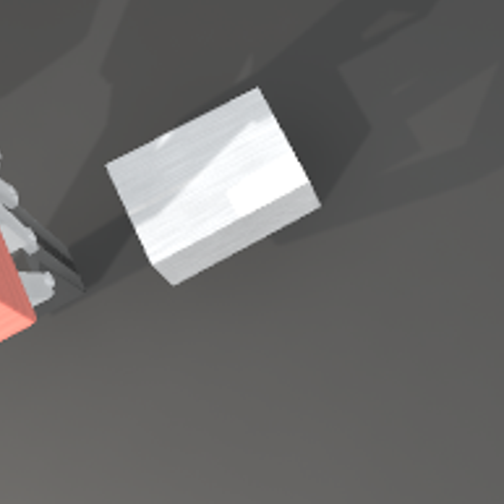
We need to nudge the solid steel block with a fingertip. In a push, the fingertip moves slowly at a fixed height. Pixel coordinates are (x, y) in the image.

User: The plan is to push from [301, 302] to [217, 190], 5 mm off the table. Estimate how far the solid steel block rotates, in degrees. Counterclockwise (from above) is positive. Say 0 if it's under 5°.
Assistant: 0
